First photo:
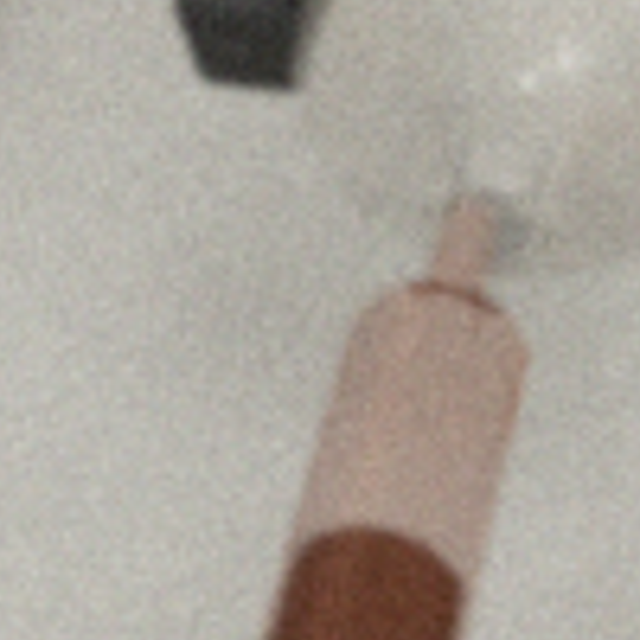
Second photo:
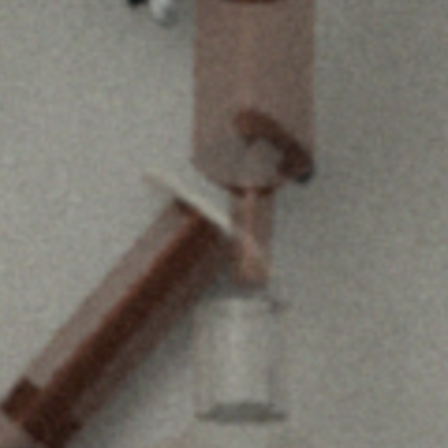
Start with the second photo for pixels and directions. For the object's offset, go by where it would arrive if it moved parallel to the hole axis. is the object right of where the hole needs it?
yes
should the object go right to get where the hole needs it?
no
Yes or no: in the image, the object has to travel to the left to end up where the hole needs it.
Yes
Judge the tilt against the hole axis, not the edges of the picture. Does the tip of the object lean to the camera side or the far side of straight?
It leans to the camera side, by 5°.
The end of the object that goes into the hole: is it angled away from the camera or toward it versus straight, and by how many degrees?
Toward the camera, 5°
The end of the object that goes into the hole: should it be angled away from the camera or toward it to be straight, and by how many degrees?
Away from the camera, 5°
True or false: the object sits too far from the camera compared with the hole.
False
